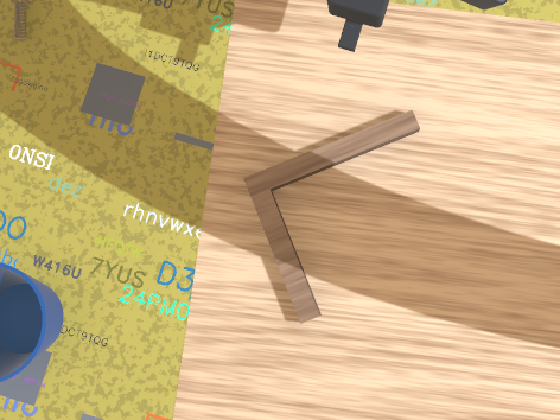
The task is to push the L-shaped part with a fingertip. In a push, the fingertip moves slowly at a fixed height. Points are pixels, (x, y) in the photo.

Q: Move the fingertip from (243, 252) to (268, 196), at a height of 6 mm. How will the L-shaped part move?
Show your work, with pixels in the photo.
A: In the photo, it goes mostly up.
The center of mass is at (313, 197).
The push's line passes left of the center of mass.
Pushing up, left of the center of mass, turns it clockwise.
Answer: It slides, and turns clockwise by about 10° (seen from above).
